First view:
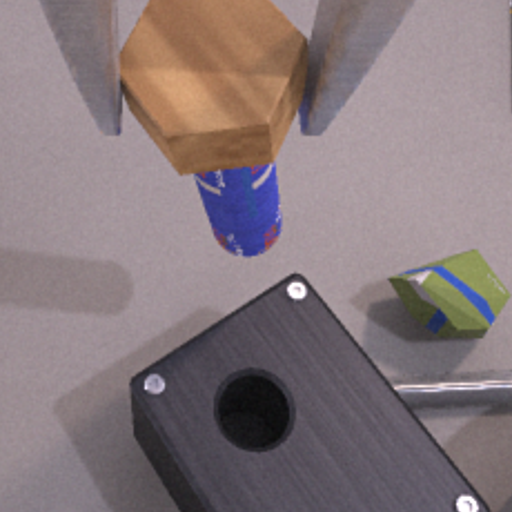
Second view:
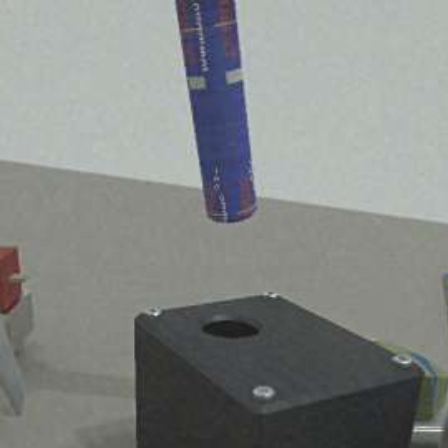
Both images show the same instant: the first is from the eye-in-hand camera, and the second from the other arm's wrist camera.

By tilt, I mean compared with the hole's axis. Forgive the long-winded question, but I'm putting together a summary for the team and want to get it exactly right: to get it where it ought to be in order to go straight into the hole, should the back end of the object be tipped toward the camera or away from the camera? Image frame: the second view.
Away
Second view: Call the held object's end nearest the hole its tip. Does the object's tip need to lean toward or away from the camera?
It needs to lean toward the camera.
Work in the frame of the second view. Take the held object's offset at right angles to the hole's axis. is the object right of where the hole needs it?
no
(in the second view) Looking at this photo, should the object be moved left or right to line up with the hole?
It should be moved right.
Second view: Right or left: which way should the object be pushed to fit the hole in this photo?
It should be pushed to the right.
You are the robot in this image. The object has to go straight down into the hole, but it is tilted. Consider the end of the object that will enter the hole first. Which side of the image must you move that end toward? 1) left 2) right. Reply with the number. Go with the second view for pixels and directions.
1
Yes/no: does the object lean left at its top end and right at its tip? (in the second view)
yes
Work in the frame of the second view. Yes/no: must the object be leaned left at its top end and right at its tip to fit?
no
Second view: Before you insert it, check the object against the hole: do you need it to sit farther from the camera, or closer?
Closer
